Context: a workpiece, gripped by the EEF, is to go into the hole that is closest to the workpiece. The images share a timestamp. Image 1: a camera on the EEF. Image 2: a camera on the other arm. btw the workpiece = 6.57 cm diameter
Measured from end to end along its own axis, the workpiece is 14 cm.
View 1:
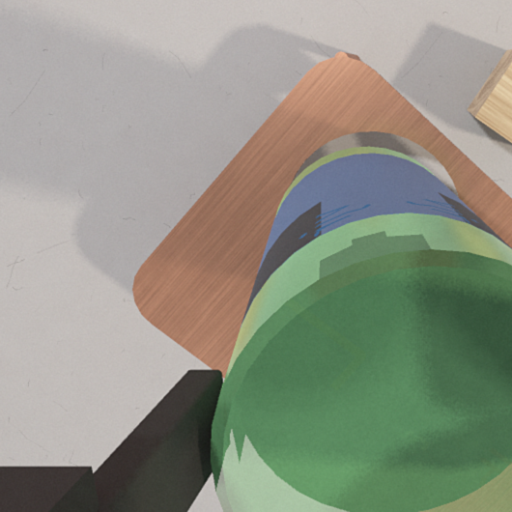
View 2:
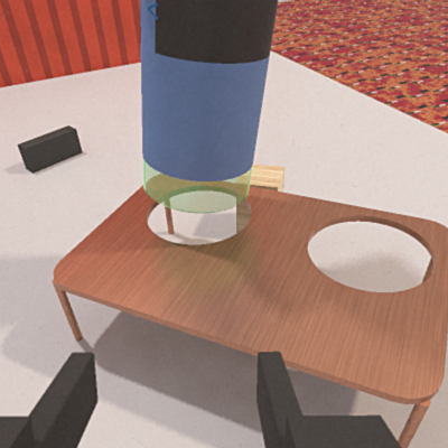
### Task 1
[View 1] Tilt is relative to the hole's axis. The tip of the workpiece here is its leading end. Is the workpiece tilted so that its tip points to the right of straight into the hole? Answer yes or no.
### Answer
no
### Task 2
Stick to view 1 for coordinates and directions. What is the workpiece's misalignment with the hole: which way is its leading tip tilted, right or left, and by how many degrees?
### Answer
Left, 8 degrees
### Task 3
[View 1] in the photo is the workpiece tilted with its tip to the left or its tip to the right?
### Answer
left
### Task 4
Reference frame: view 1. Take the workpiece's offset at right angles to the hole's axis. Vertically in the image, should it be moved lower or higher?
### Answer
Higher
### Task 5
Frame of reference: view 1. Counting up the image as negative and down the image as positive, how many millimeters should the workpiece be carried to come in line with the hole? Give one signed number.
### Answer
-1.5 mm
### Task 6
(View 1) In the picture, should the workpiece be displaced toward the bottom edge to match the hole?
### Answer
No
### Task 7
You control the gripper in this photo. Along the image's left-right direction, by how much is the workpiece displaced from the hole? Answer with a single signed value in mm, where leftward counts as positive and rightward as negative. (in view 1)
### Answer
+0.9 mm
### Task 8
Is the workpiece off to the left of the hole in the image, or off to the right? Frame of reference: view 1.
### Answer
It's off to the left.
